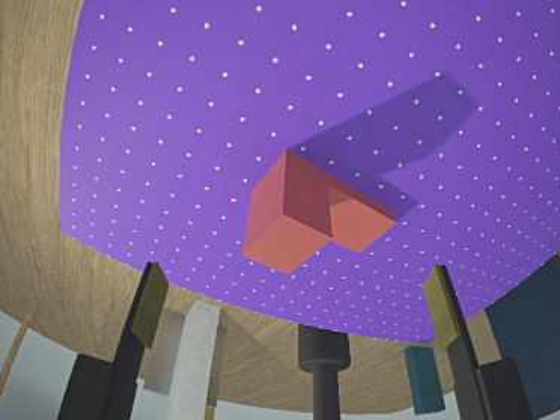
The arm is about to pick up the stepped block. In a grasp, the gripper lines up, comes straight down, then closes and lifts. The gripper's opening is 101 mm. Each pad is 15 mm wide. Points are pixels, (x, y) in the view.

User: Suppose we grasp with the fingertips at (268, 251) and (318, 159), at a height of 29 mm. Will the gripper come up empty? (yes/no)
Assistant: no
